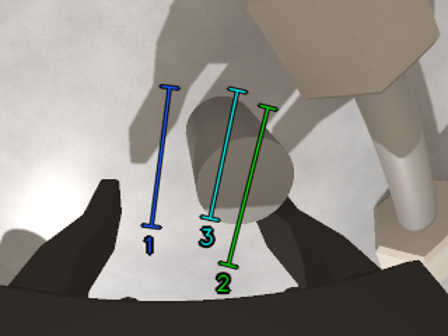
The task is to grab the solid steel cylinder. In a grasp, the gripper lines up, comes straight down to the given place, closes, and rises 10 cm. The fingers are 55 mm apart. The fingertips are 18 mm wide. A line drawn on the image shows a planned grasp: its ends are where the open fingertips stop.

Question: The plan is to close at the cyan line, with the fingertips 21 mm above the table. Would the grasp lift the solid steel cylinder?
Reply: Yes
